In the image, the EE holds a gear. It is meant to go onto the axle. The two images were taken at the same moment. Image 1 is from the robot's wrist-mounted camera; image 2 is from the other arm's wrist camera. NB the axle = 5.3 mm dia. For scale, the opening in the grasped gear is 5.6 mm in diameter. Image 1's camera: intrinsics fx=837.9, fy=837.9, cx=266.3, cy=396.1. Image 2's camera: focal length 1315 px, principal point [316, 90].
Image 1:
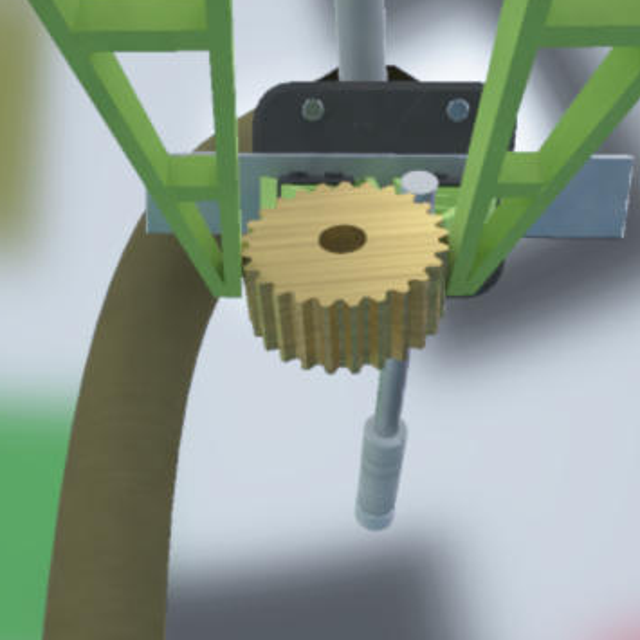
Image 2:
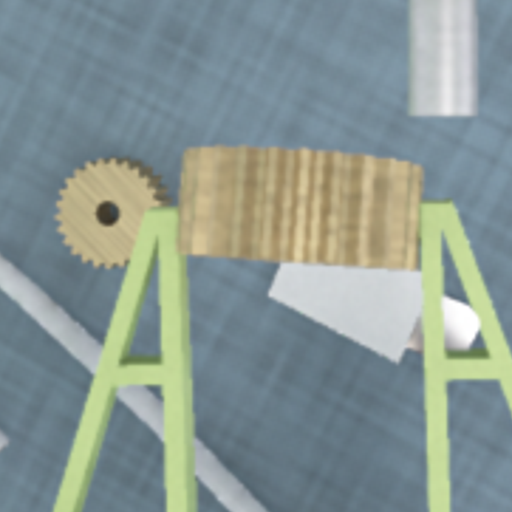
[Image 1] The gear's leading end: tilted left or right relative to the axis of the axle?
Right

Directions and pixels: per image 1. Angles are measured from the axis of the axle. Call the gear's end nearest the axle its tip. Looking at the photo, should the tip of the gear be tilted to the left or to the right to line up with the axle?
To the left.

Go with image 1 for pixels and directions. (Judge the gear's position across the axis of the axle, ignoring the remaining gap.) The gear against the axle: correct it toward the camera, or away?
away

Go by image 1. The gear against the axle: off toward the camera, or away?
toward the camera

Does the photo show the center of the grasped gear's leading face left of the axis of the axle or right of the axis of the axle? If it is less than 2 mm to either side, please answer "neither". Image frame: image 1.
Left

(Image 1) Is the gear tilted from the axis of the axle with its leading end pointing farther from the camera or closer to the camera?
Closer

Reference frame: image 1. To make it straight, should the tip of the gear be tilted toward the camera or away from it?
The tip should be tilted 6° away from the camera.
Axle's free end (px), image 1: [419, 182]
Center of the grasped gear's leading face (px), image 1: [345, 306]
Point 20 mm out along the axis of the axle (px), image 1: [436, 55]
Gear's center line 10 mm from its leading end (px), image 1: [342, 239]
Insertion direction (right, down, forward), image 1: [0.03, 0.61, 0.79]
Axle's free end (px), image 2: [443, 115]
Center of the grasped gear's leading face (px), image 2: [303, 160]
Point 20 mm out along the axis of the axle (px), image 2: [444, 376]
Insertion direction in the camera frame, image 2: [0.00, -1.00, 0.03]
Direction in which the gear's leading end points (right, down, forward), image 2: [0.07, -0.99, 0.14]
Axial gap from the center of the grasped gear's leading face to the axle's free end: 4.1 mm
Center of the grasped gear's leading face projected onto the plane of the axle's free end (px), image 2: [303, 119]
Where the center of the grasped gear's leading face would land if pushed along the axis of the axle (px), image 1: [344, 328]

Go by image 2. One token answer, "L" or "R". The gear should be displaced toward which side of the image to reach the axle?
R

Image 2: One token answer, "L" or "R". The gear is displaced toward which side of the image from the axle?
L

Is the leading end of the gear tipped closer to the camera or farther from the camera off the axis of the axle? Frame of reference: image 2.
Farther

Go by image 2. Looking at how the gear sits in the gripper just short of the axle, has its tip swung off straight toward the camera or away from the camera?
Its tip has swung 6° away from the camera.
